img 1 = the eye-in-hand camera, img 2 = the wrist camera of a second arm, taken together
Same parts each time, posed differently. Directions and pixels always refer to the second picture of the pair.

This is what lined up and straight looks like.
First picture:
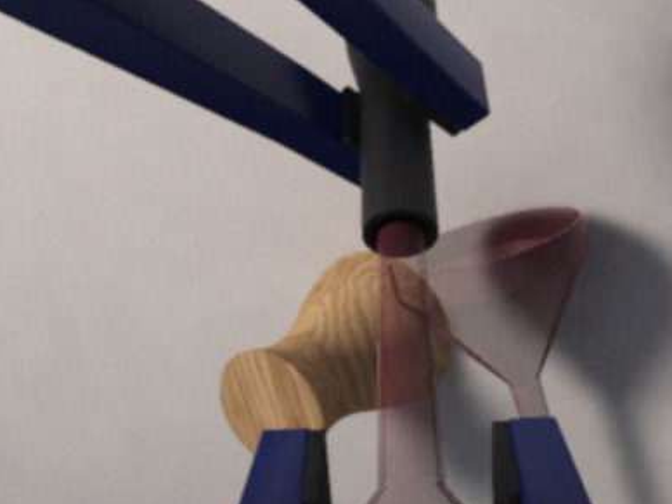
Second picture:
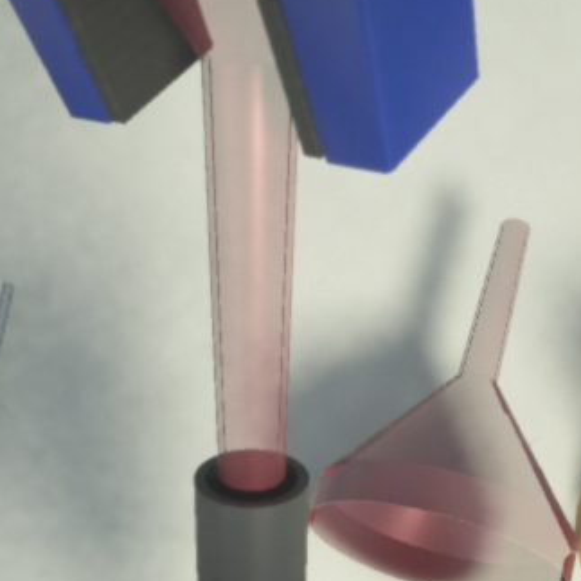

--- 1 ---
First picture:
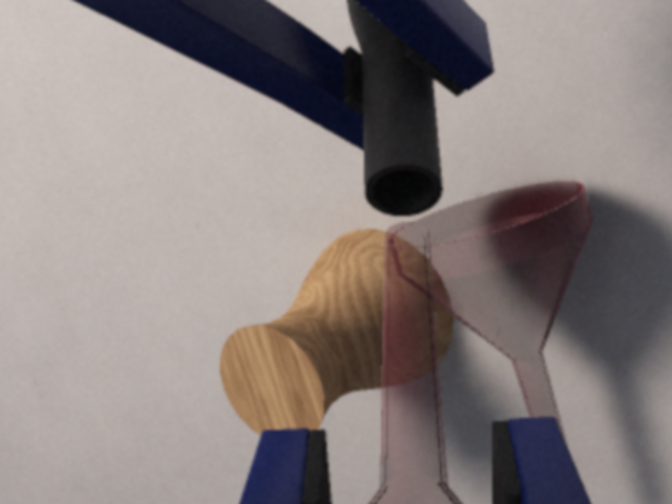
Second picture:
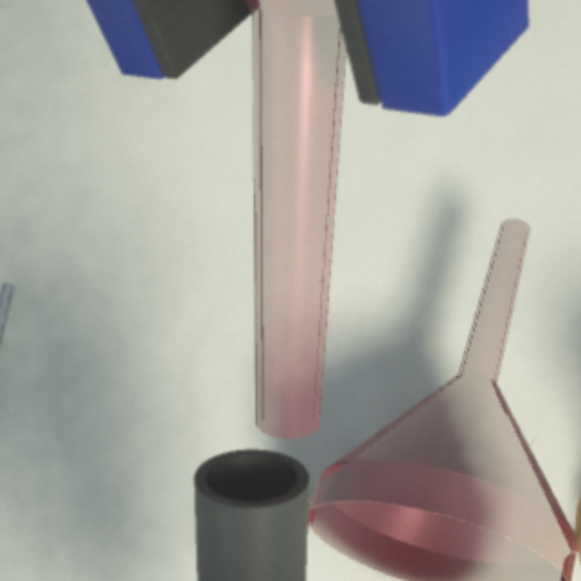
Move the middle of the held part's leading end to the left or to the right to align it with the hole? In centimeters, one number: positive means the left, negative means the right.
0.45
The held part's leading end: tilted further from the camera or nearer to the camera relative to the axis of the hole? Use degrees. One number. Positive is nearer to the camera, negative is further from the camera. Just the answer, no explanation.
-1
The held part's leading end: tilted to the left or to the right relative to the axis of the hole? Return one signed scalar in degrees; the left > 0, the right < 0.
1
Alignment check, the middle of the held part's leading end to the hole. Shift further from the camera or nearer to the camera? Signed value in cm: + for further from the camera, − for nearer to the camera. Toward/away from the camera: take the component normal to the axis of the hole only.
-0.56
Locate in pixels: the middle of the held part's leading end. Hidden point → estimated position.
(287, 423)
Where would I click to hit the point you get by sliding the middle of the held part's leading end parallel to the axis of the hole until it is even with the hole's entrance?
(287, 455)

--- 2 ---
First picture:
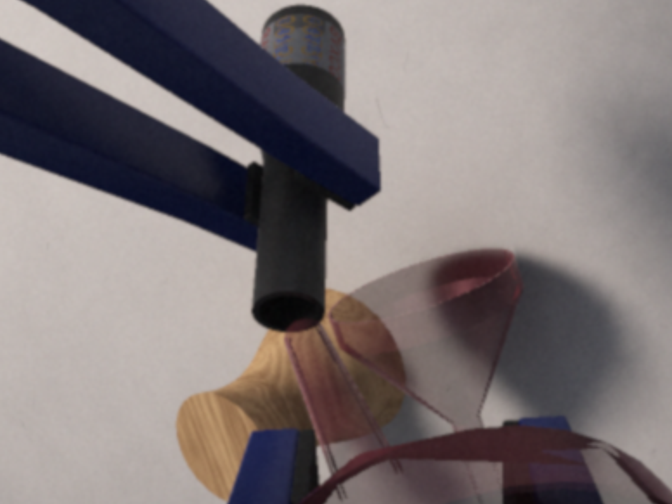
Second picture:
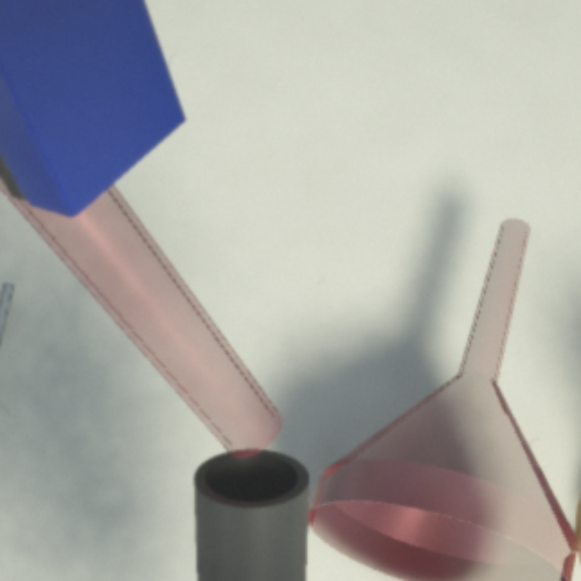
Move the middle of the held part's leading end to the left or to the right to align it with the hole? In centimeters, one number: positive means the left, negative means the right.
0.05
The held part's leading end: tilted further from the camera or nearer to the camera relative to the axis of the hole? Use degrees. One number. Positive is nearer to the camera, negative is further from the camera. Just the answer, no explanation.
-11
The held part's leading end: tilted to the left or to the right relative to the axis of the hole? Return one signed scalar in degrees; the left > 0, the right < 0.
-32
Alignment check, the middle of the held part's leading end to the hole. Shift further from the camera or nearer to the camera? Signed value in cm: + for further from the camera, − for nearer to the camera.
-0.48
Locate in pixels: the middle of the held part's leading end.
(255, 433)
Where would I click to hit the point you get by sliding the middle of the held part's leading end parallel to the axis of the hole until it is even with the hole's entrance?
(255, 457)

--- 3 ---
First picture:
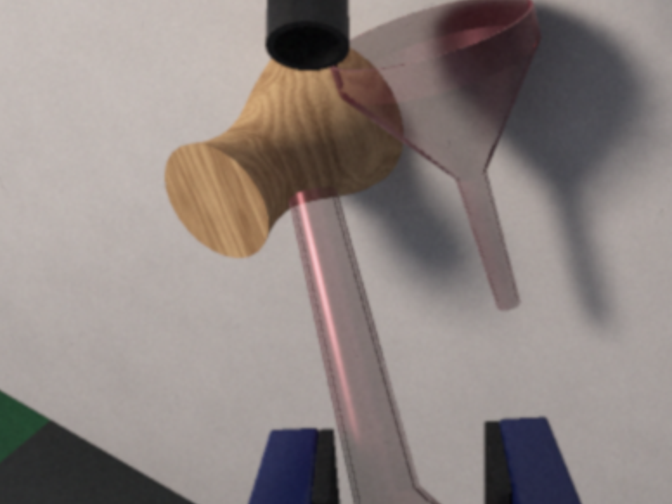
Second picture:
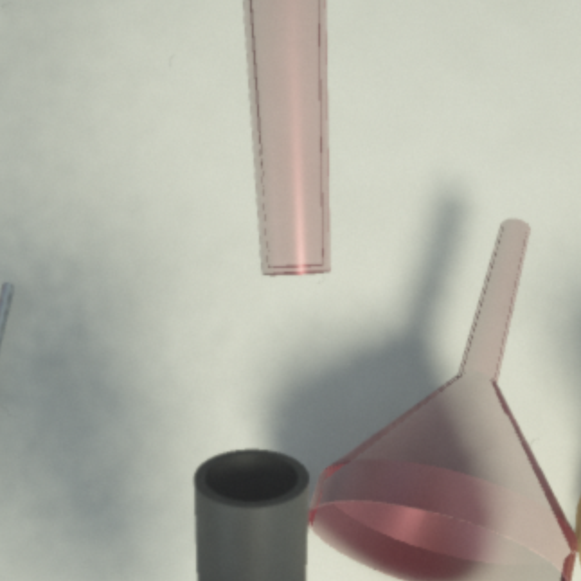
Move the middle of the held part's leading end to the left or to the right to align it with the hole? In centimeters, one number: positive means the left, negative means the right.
0.52
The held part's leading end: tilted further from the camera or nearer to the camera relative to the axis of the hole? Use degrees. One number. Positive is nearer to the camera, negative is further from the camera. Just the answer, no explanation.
15
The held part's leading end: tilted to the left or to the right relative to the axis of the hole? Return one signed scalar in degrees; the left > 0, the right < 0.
-3
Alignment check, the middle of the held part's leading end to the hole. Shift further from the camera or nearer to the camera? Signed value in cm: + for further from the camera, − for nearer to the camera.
-0.62
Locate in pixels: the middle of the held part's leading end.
(296, 273)
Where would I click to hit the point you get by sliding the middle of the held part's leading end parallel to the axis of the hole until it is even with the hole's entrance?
(292, 452)

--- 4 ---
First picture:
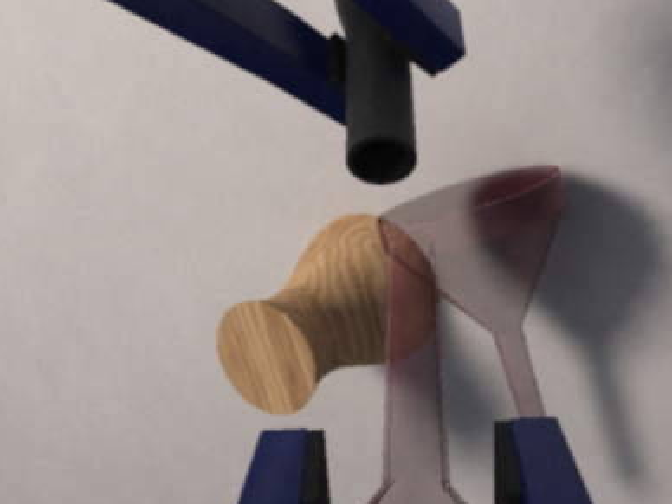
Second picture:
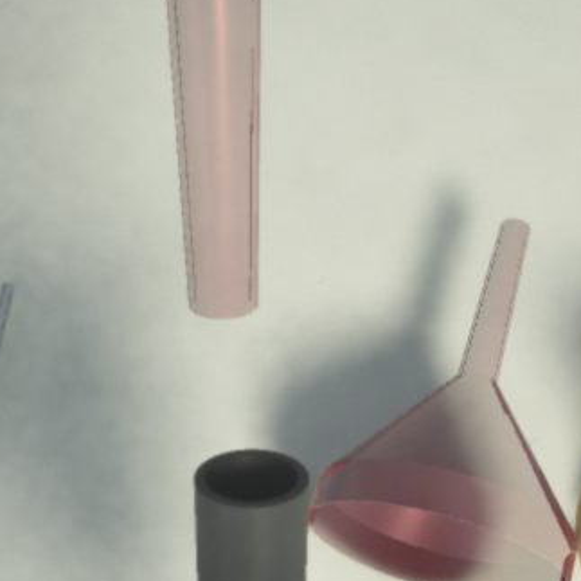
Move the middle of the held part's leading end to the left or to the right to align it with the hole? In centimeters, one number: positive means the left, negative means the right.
-0.32
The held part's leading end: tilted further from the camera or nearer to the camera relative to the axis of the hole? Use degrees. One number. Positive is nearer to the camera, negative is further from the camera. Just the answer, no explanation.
-4
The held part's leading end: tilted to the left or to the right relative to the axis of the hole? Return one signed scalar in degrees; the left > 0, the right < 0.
-1
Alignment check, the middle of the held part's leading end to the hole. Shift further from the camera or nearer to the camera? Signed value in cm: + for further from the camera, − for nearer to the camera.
-0.43
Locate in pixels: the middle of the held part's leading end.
(223, 305)
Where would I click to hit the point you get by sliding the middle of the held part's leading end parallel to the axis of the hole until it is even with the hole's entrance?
(225, 459)

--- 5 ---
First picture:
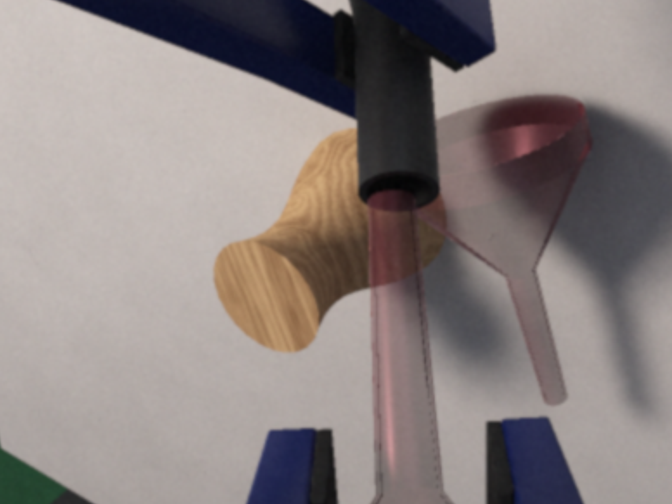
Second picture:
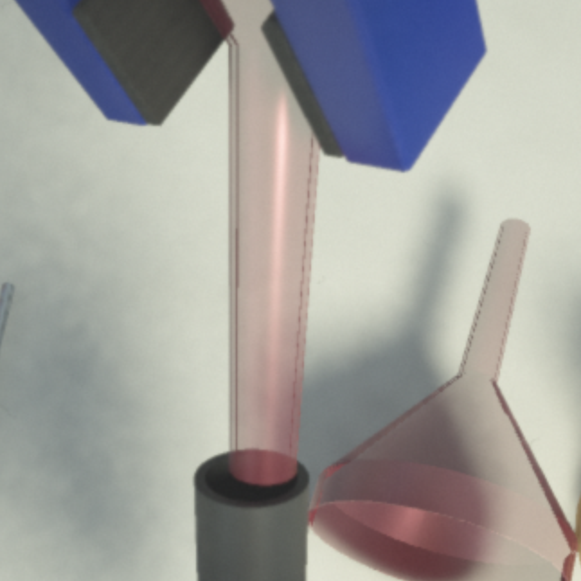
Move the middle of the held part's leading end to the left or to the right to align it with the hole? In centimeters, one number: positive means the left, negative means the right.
0.13
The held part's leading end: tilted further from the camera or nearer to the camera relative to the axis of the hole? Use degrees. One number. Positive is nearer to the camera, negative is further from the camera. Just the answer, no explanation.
4
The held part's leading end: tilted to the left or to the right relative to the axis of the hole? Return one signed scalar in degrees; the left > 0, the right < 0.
2
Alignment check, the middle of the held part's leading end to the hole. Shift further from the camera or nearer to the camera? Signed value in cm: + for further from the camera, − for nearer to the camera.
0.05
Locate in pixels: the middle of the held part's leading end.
(262, 469)
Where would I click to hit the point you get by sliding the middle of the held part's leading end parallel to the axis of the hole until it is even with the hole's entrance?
(262, 479)
